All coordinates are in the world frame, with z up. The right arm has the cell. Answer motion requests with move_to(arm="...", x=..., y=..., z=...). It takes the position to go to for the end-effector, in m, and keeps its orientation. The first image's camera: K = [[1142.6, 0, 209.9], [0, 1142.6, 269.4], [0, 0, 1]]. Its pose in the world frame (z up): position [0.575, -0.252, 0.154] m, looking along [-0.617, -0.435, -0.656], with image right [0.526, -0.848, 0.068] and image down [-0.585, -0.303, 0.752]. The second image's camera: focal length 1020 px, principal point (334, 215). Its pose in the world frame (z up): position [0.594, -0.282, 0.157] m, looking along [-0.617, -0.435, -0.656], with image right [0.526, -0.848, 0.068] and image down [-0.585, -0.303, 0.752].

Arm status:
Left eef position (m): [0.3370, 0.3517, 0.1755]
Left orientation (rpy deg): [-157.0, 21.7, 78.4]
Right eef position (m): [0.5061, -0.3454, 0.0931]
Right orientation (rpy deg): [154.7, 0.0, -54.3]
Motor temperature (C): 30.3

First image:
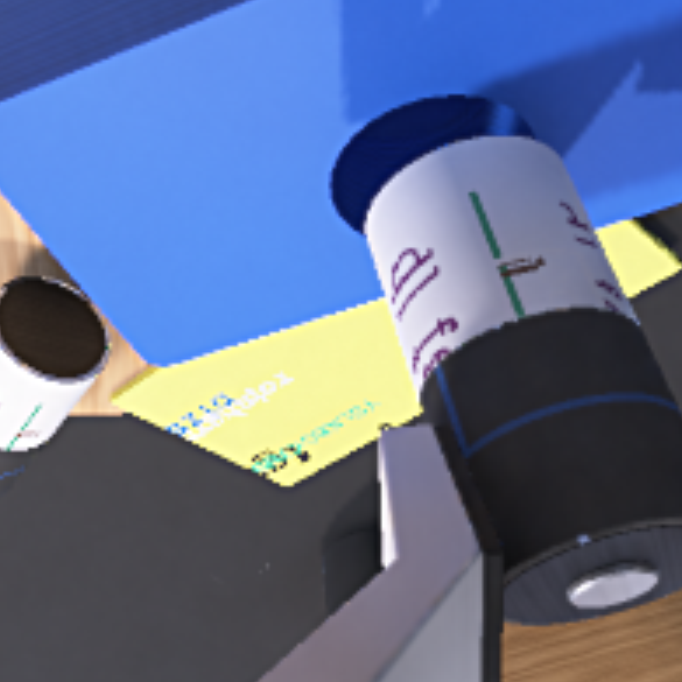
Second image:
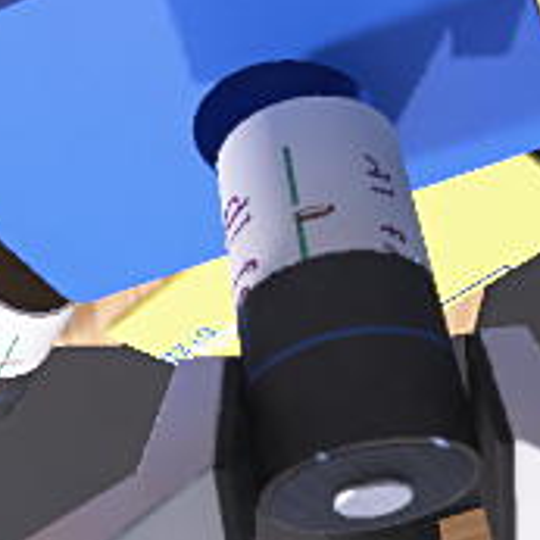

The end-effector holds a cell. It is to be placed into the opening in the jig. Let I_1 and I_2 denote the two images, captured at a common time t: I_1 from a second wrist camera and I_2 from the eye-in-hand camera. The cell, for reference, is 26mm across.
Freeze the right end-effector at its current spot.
move_to(arm="right", x=0.5061, y=-0.3454, z=0.0931)
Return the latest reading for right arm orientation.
[154.7, 0.0, -54.3]
